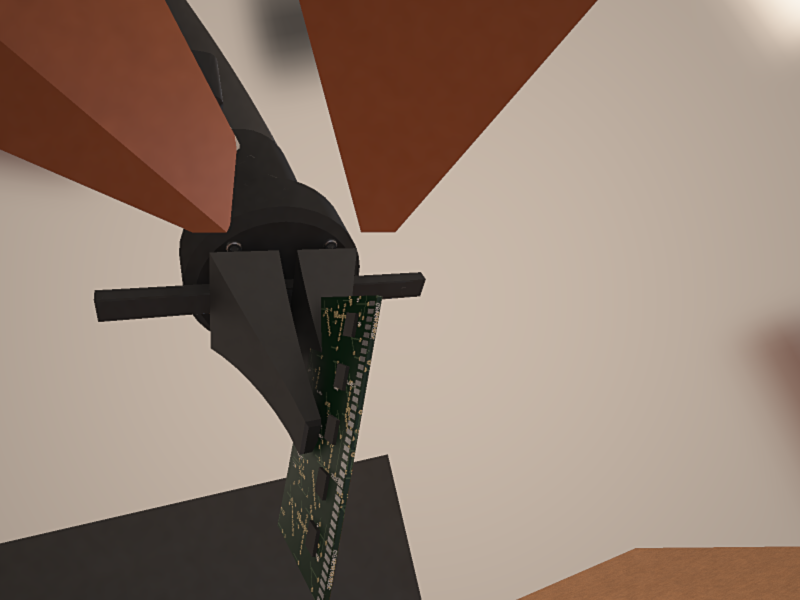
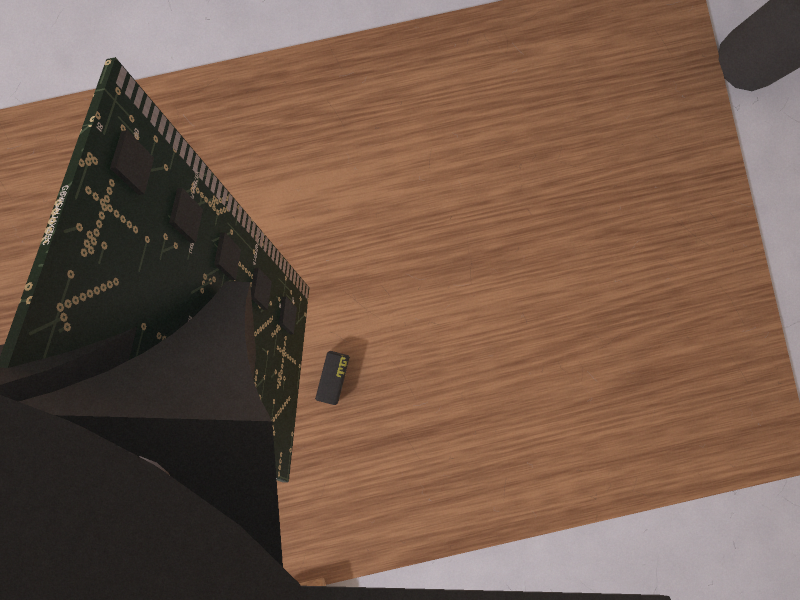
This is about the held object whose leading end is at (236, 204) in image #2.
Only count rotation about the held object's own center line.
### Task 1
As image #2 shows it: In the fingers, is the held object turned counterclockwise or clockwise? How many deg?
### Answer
Counterclockwise, 15°
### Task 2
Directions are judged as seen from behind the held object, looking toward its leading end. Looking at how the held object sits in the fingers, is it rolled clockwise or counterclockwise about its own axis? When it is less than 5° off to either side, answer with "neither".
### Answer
Counterclockwise
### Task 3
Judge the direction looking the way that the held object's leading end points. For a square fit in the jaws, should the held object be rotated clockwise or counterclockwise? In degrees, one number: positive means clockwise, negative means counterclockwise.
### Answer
+15
